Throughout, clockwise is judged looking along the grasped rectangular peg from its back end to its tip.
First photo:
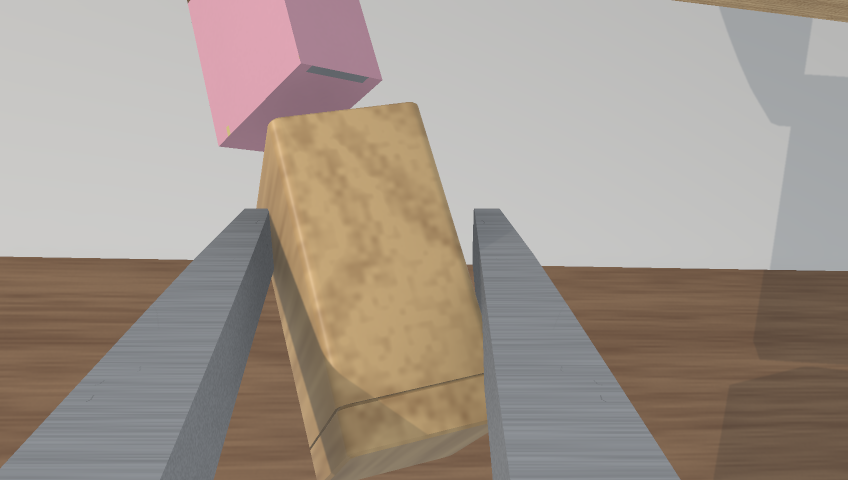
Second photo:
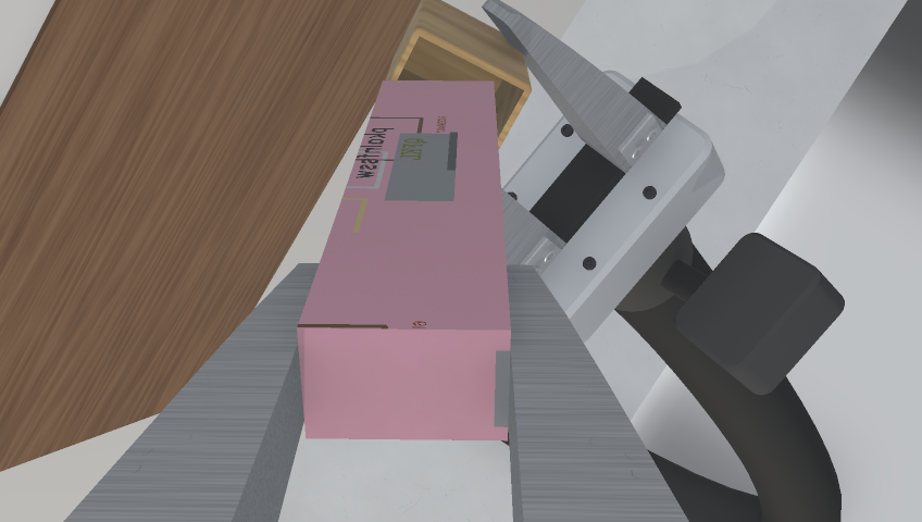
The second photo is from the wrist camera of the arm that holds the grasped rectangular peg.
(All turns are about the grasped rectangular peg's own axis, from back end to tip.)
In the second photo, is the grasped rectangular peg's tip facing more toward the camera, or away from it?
away
